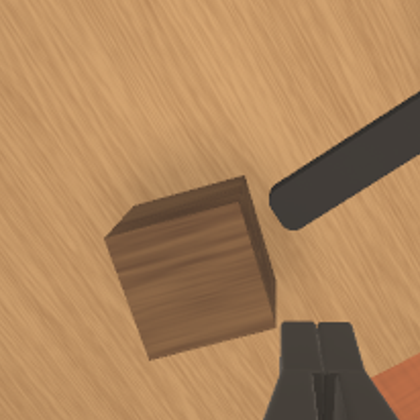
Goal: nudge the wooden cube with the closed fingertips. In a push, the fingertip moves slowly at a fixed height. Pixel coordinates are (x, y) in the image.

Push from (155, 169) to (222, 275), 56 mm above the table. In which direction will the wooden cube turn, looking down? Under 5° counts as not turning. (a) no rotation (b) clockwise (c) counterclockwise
b
